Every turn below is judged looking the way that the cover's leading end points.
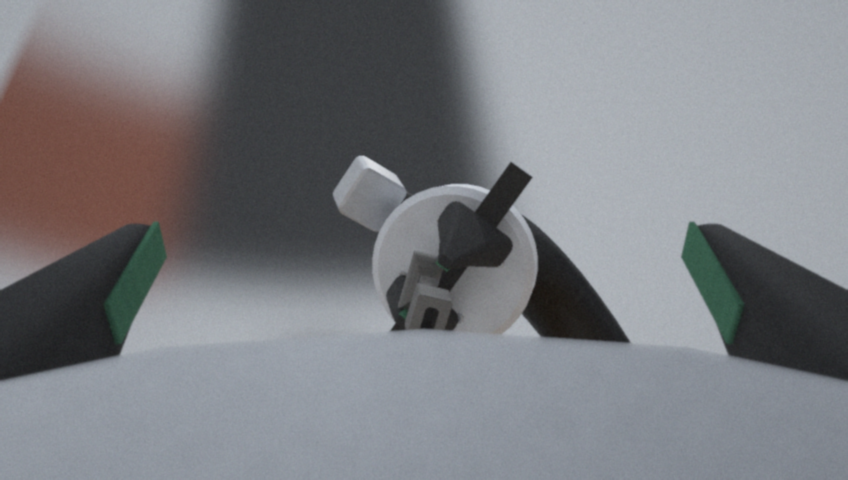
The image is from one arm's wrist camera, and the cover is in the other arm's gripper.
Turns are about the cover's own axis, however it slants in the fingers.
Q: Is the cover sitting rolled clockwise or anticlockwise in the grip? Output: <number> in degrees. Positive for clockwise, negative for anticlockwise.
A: 18
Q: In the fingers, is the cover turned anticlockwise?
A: no
